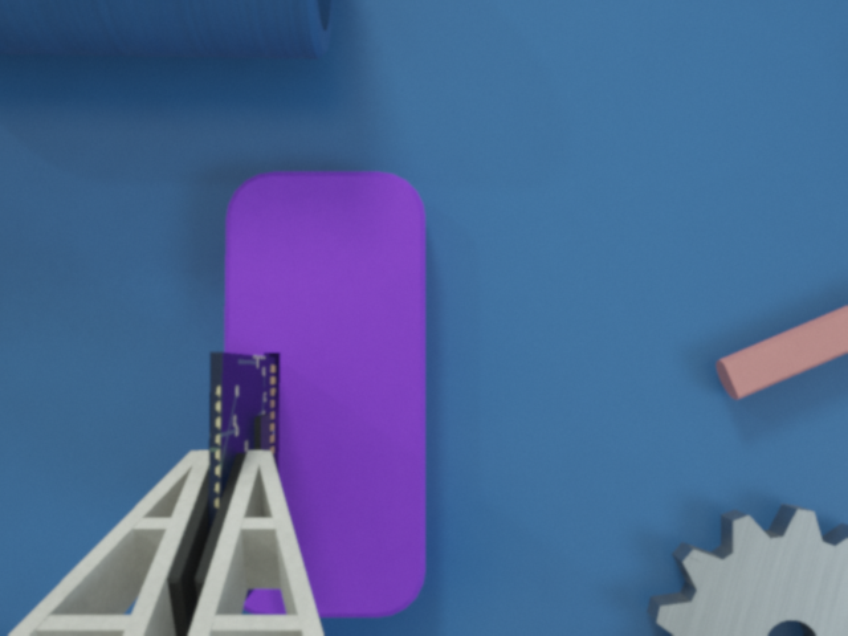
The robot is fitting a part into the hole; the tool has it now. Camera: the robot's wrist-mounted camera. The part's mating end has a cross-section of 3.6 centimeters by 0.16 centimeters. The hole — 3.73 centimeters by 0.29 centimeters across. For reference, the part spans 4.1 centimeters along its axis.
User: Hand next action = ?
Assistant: It's lined up and straight, so slide it straight in.
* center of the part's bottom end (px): [269, 460]
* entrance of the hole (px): [271, 458]
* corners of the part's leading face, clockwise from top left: [266, 357], [275, 357], [273, 565], [263, 565]
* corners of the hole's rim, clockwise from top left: [263, 352], [280, 352], [278, 566], [261, 566]
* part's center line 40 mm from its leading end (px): [216, 490]
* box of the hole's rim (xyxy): [261, 352, 280, 566]
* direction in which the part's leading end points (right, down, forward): [0.00, 0.06, 1.00]
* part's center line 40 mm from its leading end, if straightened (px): [216, 490]
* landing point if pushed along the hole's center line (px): [271, 460]
